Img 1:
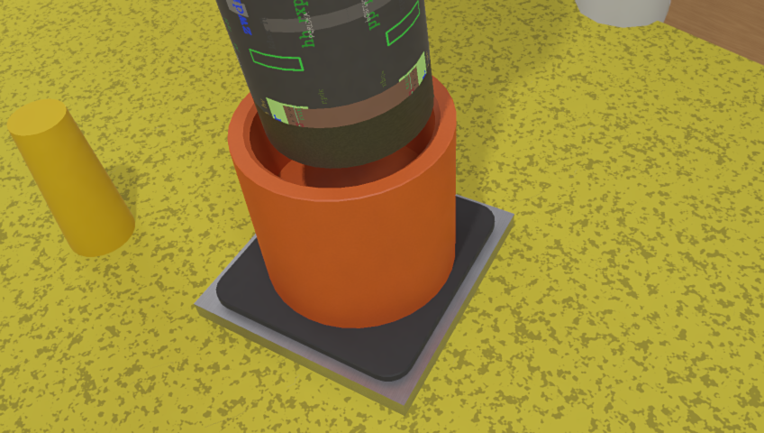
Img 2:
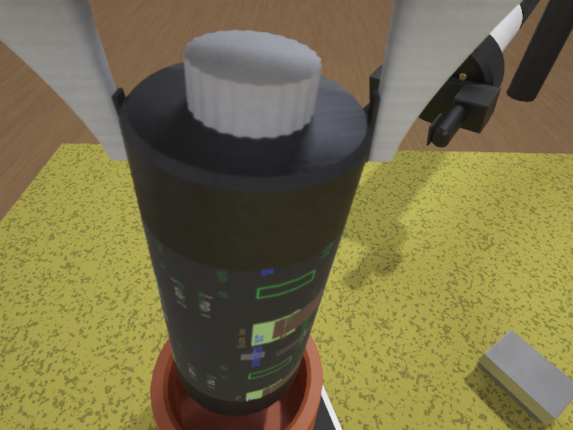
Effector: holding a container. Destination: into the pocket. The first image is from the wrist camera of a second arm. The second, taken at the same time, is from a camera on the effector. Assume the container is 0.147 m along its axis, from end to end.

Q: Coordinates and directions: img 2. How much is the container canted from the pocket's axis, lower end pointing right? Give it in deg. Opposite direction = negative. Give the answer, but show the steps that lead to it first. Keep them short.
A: Lower end at (239, 350)
50 mm back along its center line: (242, 295)
If it were straight, that would be at (231, 295)
The difference has a component of 10.7 px right
At about 2.47 px/mm, that's 10.7 / 2.47 = 4.3 mm
Its top leans asin(4.3 / 50) = 5° that way, so its lower end points left
So: -5
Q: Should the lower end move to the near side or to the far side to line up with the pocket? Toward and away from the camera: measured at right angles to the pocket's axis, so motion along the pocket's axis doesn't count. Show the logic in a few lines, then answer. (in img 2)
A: Img 2: lower end at (239, 350), pocket at (238, 371)
Img 1: lower end at (348, 109), pocket at (341, 118)
Let g be the gap along the axis, d the offset away from img 2's camera, and s the offset to the right in img 2
s ≈ 2.2 mm
In img 2 it looks 9.3 mm out along the axis: 0.39 g + 0.92 d - 0.01 s = 9.3
In img 1 it looks 2.9 mm out along the axis: 0.78 g - 0.43 d - 0.45 s = 2.9
Solving: g = 8.6 mm, d = 6.5 mm
So: near side
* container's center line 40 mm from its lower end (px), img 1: (326, 13)
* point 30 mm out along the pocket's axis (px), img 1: (331, 49)
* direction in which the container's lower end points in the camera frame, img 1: [0.14, 0.63, 0.76]
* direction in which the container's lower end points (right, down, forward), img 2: [-0.11, 0.71, 0.69]
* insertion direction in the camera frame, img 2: [-0.02, 0.71, 0.70]
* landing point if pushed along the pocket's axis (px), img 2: (240, 357)
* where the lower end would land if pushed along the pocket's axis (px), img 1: (351, 127)
